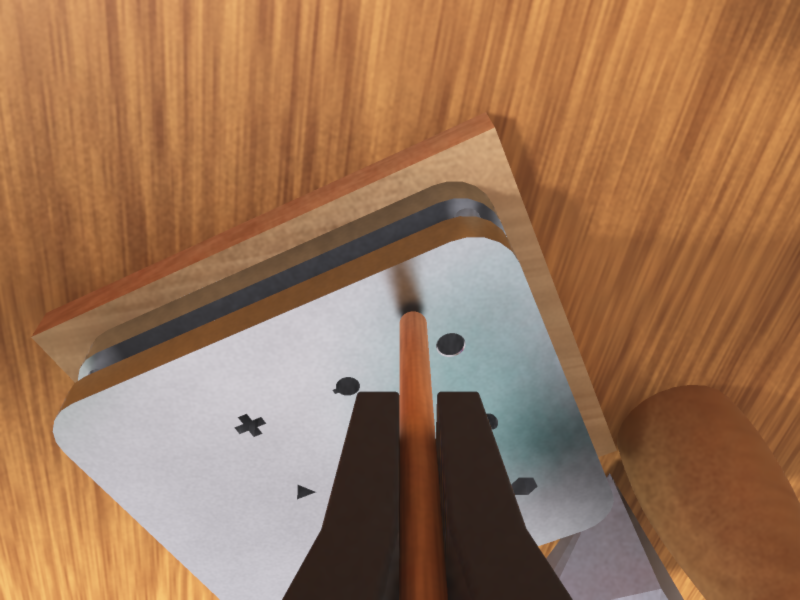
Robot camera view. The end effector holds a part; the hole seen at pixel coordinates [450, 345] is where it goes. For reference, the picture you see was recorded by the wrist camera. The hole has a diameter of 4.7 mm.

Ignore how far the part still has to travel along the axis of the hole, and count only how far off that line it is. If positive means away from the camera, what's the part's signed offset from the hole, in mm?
-7.4 mm

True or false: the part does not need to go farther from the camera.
False

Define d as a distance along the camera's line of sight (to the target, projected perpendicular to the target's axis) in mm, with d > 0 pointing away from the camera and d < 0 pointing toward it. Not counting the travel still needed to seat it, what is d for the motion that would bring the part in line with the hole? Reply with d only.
7.4

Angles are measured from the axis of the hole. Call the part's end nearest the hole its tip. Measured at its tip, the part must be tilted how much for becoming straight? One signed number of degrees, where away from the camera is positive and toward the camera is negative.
-9°

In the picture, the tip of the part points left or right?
right

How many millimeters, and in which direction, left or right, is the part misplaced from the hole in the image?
5.5 mm, left

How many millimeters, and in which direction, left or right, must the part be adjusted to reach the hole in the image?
5.5 mm, right

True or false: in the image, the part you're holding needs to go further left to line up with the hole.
False
